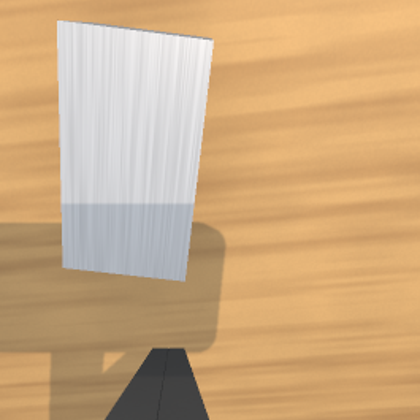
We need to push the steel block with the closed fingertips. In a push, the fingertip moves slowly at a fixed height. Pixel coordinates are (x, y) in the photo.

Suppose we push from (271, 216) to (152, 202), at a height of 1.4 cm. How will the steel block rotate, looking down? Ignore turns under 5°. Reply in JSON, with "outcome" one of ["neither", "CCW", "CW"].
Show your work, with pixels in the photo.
In the photo, it goes mostly left.
The center of mass is at (137, 151).
The push's line passes below the center of mass.
Pushing left, below the center of mass, turns it clockwise.
Answer: {"outcome": "CW"}
